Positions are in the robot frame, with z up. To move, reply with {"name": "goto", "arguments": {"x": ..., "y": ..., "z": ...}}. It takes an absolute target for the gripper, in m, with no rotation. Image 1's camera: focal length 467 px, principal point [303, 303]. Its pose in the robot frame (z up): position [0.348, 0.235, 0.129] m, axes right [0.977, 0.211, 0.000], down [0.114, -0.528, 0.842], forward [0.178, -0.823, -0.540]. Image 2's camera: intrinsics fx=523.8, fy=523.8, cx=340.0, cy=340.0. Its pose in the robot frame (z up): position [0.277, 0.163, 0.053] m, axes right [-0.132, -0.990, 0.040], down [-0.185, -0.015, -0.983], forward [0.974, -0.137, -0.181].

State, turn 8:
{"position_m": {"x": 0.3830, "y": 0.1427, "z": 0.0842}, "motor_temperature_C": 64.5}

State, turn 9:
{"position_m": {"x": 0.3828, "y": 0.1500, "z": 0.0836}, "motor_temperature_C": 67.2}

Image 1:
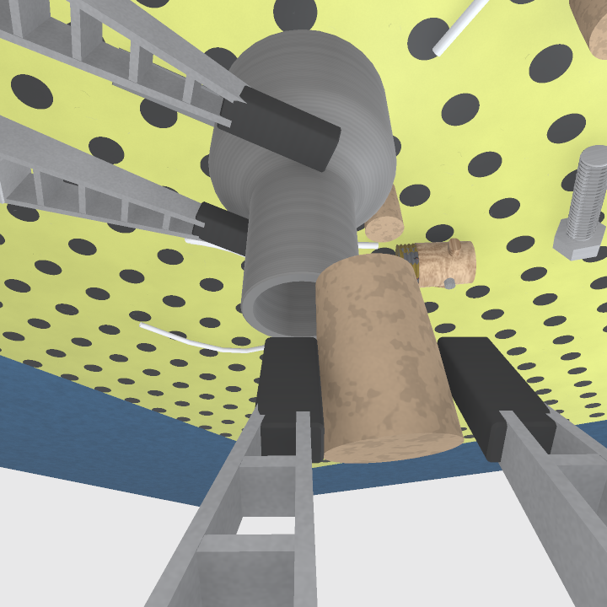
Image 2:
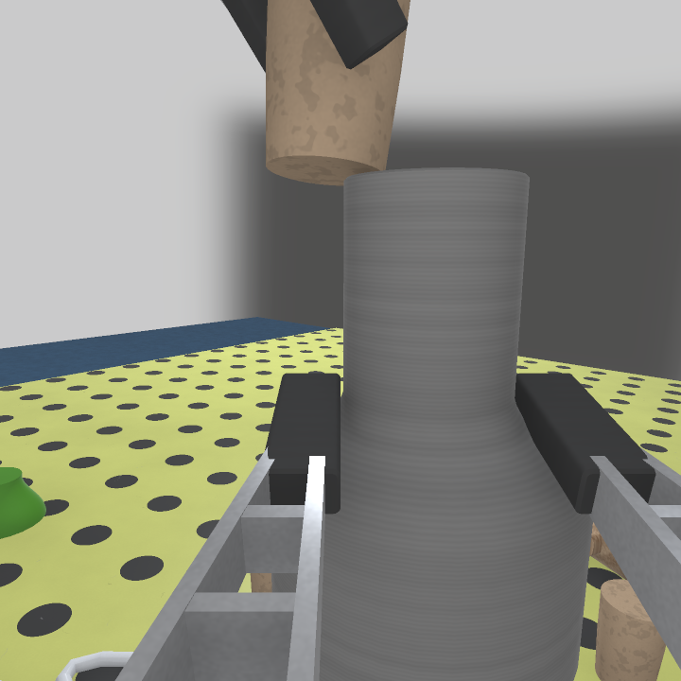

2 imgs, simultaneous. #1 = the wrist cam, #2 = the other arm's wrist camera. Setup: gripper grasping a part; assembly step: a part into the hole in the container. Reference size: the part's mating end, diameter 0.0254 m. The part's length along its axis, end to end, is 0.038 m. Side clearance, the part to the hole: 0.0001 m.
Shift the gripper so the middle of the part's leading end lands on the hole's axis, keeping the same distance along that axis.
{"name": "goto", "arguments": {"x": 0.3719, "y": 0.1319, "z": 0.0842}}
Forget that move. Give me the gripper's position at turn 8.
{"x": 0.3830, "y": 0.1427, "z": 0.0842}
